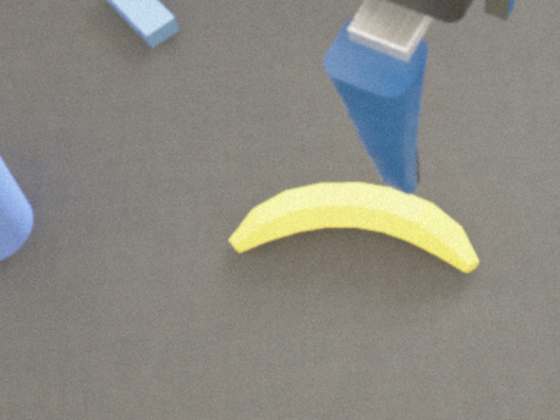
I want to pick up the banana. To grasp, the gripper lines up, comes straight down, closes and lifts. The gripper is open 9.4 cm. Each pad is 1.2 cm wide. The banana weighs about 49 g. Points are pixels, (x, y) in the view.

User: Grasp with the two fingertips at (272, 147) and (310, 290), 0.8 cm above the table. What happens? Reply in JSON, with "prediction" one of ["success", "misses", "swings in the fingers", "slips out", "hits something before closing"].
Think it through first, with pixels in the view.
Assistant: Way in: clear.
The fingers overlap it by 1.5 cm from their tips.
Width at the pads: 2.5 cm
Once gripped, the pads press on it head-on.
Weight: about 49 g
Center of mass: (356, 216), 3.7 cm horizontally from the middle of where it's gripped
The pads can hold that.
Answer: {"prediction": "success"}
